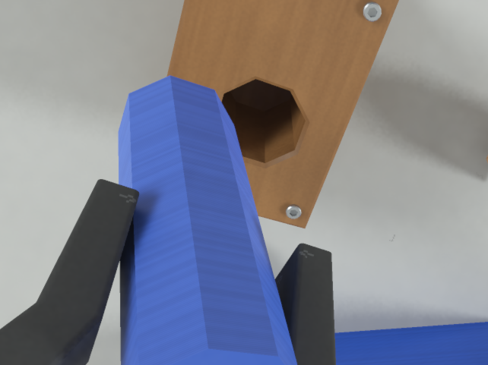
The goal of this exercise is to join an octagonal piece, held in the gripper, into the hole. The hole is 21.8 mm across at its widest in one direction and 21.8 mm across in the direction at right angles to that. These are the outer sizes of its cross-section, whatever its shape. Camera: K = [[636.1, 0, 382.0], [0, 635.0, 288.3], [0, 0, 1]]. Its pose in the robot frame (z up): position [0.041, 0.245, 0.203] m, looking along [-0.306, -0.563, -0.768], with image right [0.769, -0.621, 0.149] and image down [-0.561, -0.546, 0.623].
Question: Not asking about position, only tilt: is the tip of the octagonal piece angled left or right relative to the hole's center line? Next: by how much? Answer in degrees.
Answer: left, 9°

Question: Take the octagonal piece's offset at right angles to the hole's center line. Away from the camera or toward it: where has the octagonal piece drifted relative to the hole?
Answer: Toward it

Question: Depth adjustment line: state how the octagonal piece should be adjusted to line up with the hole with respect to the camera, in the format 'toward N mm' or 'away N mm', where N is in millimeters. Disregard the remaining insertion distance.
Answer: away 9.8 mm
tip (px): (177, 128)

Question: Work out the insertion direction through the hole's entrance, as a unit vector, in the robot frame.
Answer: [0.00, 0.00, -1.00]

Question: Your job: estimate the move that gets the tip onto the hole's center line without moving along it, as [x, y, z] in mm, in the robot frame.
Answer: [3.4, -20.6, 0.0]

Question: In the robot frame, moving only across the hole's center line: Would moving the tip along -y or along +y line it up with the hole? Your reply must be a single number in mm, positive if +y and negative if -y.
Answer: -20.6

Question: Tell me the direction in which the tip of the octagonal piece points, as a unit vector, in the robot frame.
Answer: [-0.06, 0.16, -0.99]
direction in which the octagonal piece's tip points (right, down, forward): [-0.29, -0.67, 0.68]
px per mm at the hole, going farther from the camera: 3.6

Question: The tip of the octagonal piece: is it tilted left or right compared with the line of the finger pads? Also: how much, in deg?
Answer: left, 10°
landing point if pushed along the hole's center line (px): (189, 75)

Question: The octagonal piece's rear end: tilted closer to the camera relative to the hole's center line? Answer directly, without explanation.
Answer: no
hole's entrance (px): (260, 124)
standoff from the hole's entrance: 30.6 mm
